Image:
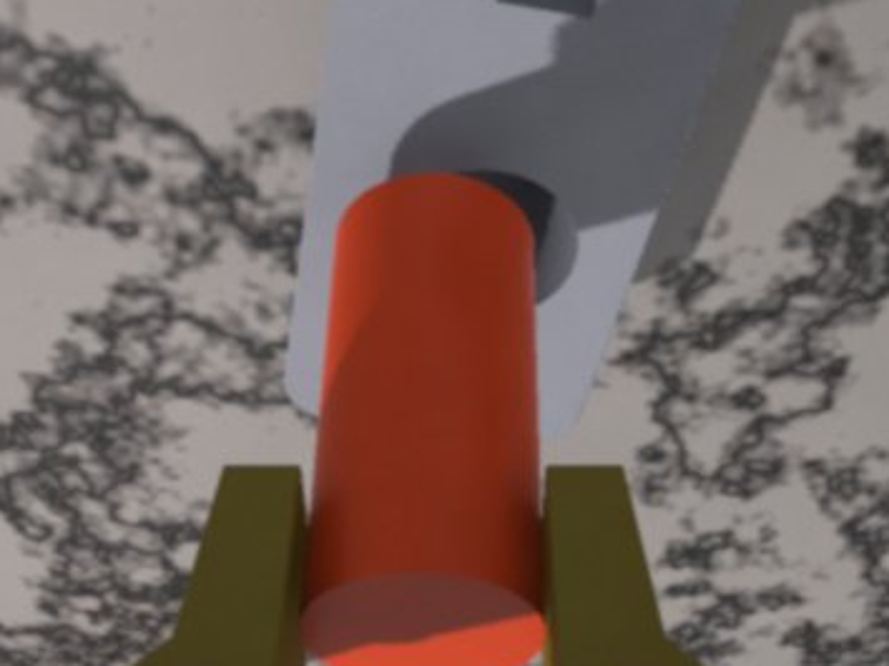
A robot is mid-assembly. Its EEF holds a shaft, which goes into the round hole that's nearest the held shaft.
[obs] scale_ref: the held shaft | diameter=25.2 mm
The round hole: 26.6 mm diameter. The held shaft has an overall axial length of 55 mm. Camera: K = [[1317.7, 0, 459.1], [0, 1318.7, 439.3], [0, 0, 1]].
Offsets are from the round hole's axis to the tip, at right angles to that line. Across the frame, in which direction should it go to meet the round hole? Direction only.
right
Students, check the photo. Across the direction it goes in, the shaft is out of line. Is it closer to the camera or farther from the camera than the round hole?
Closer
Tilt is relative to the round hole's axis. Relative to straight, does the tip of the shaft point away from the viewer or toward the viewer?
toward
